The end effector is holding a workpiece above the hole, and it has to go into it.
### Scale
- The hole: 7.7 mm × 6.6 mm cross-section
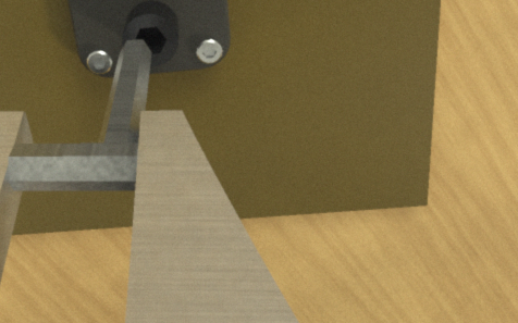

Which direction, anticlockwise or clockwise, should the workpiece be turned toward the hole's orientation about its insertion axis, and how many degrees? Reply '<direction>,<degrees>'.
anticlockwise,5.4

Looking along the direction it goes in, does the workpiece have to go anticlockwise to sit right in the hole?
Yes

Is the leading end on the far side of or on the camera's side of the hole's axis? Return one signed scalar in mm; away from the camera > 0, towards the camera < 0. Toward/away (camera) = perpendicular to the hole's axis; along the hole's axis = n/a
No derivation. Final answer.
+3.2

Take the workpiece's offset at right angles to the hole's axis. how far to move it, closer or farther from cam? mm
closer, 3.2 mm

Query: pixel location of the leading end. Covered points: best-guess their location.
[135, 52]

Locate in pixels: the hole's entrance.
[150, 41]

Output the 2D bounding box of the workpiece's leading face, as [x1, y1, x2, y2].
[122, 40, 148, 62]

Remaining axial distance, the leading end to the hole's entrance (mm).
0.2 mm

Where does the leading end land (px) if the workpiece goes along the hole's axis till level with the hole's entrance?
[135, 51]

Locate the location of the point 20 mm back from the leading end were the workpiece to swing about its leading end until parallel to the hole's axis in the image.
[128, 91]

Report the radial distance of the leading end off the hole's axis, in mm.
4.3

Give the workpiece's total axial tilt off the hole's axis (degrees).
0.1
